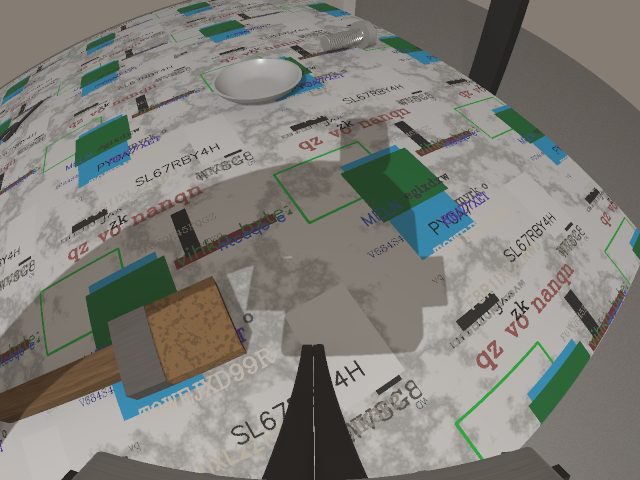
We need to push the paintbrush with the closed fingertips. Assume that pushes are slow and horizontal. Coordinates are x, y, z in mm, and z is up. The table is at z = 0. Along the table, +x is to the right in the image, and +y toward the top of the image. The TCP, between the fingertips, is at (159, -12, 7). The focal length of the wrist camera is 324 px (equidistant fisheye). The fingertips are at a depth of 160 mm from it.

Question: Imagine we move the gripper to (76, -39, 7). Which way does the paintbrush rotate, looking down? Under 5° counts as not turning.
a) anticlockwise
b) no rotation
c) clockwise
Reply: b

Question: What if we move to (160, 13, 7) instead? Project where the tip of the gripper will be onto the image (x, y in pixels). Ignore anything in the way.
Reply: (314, 307)
